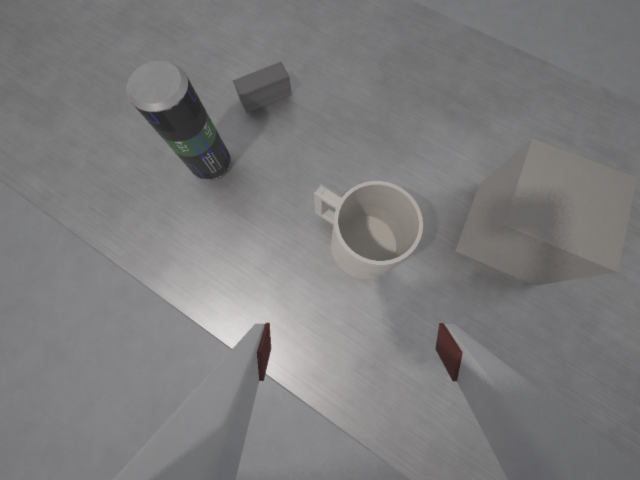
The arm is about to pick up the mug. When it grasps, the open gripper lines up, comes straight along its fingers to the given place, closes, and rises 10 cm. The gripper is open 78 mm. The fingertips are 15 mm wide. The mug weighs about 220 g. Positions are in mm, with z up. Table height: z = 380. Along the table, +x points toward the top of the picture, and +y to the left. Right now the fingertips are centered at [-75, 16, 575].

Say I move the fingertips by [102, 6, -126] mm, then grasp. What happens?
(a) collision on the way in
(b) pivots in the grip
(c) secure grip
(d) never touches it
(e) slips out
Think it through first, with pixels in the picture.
Open fingertips: [290, 220] and [370, 220]
Their height above the table: 69 mm
Way in: clear.
The fingers overlap it by 29 mm from their tips.
Width at the pads: 6 mm
Once gripped, the pads press on it about 15° from head-on.
Weight: about 220 g
Center of mass: [364, 233]
The pads can hold that.
Answer: c
